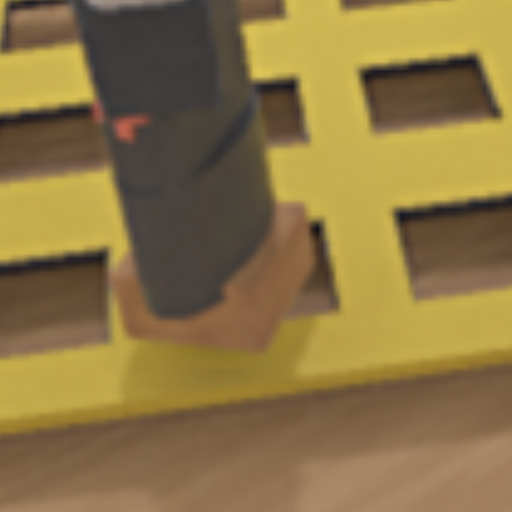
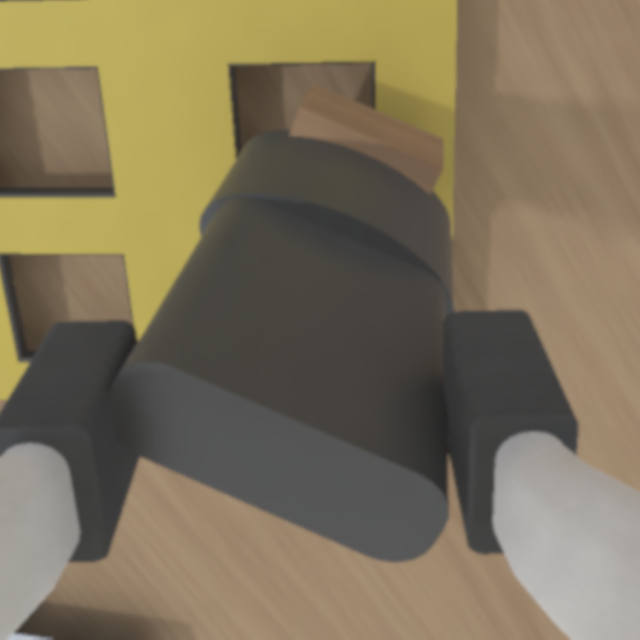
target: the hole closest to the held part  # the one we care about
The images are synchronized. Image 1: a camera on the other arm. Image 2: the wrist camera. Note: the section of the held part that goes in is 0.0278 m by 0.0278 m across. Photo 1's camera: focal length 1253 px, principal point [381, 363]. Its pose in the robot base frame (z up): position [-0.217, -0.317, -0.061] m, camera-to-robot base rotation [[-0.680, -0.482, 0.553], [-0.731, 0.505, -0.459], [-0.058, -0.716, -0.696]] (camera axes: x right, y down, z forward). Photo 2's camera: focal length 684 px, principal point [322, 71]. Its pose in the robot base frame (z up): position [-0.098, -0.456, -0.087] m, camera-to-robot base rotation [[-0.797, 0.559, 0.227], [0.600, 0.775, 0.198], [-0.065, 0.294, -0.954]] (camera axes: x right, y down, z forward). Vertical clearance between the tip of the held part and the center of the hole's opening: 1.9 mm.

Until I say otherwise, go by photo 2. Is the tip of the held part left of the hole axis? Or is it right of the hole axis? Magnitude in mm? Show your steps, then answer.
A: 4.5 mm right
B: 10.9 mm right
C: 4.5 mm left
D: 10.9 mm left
Leading end at [352, 165], hole at [304, 131]
Gap along the axis ≈ 1.9 mm
Pushed straight in, it lands at [352, 161]
Its miss has a component of 52.2 px right
Scale that way ≈ 4.81 px/mm
Offset = 52.2 / 4.81 = 10.9 mm
Final answer: B
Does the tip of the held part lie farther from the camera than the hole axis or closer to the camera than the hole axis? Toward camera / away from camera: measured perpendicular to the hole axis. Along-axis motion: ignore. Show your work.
Photo 2: leading end at [352, 165], hole at [304, 131]
Photo 1: leading end at [223, 303], hole at [257, 273]
Let g be the gap along the axis, d the offset away from photo 2's camera, and s the offset to the right in photo 2
s ≈ 10.9 mm
In photo 2 it looks 4.5 mm out along the axis: 0.39 g + 0.92 d - 0.09 s = 4.5
In photo 1 it looks -4.6 mm out along the axis: 0.77 g + 0.13 d - 0.62 s = -4.6
Solving: g = 1.9 mm, d = 5.1 mm
Final answer: Farther
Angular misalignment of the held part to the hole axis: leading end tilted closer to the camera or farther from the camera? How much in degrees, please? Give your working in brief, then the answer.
Leading end at [352, 165]
50 mm back along its center line: [309, 326]
If it were straight, that would be at [344, 321]
The difference has a component of 11.2 px farther from the camera
At about 6.19 px/mm, that's 11.2 / 6.19 = 1.8 mm
Its rear end leans asin(1.8 / 50) = 2° that way, so its leading end points closer to the camera
Final answer: Closer, 2°
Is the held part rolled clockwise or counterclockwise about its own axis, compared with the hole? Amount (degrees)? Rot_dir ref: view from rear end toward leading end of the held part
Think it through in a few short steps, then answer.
Across its leading end, its midline runs from [293, 140] to [411, 190]
Matched to the hole, that would run from [289, 163] to [417, 167]
So it's rolled about 23° clockwise
Final answer: Clockwise, 23°
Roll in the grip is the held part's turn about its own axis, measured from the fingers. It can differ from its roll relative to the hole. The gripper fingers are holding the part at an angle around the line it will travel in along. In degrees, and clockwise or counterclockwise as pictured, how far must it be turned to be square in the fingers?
23 degrees, counterclockwise
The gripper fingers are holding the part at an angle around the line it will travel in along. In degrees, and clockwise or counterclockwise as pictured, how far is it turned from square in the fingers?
23 degrees, clockwise
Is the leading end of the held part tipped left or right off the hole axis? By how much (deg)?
Right, 5°
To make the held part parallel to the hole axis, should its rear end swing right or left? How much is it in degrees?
Right, 5°
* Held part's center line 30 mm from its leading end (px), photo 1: [194, 164]
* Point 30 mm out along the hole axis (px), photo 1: [236, 145]
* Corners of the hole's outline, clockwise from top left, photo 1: [183, 238], [321, 220], [337, 310], [187, 331]
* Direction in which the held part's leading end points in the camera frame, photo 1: [0.09, 0.77, 0.63]
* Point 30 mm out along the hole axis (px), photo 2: [287, 200]
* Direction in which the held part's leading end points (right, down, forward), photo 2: [0.16, -0.31, 0.94]
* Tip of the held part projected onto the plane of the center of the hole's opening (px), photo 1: [225, 310]
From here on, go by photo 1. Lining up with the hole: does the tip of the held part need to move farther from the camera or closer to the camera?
Farther
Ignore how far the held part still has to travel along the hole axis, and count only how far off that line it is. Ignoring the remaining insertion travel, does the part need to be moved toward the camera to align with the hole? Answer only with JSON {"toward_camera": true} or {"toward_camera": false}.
{"toward_camera": false}
